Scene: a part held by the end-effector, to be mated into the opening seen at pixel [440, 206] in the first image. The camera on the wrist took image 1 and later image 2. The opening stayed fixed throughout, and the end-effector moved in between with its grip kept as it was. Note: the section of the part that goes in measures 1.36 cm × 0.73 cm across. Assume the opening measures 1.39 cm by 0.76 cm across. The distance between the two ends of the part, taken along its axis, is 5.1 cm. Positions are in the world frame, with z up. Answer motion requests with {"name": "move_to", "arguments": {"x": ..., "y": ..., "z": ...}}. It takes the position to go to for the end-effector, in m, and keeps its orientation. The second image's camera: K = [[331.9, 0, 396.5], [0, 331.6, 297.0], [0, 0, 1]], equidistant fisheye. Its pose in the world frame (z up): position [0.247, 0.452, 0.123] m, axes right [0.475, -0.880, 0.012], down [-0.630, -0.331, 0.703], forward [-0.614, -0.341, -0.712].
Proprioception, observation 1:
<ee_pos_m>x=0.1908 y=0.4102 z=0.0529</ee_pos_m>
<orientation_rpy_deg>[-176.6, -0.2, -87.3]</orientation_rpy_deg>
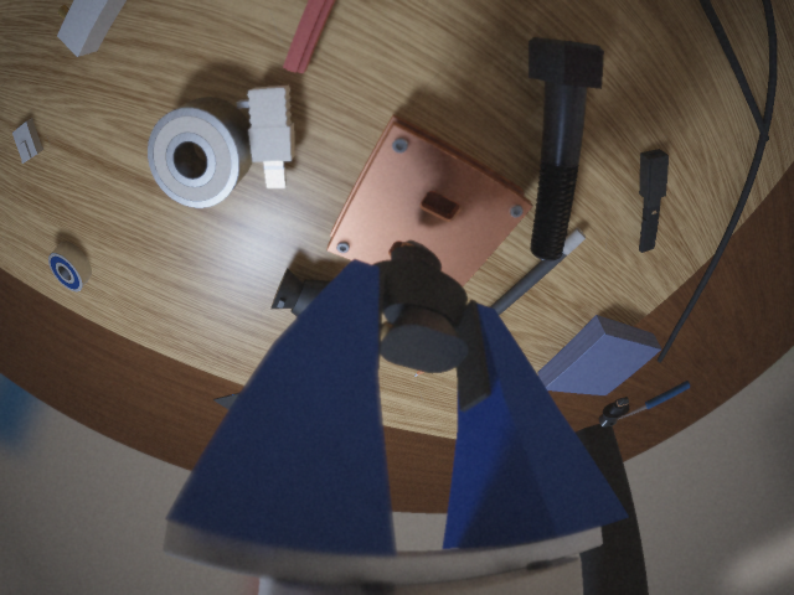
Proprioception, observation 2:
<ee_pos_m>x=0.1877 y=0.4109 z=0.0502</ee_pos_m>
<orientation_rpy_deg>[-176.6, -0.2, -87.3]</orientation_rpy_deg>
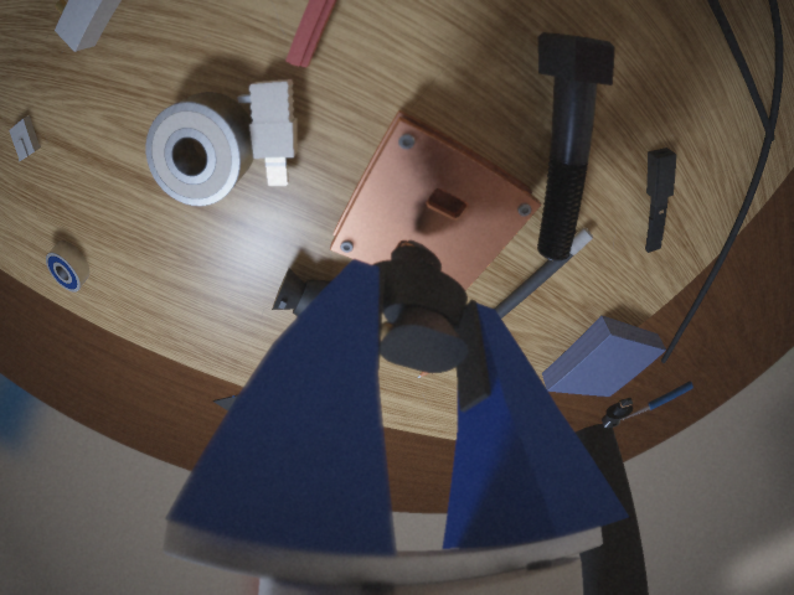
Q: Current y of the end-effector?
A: 0.4109
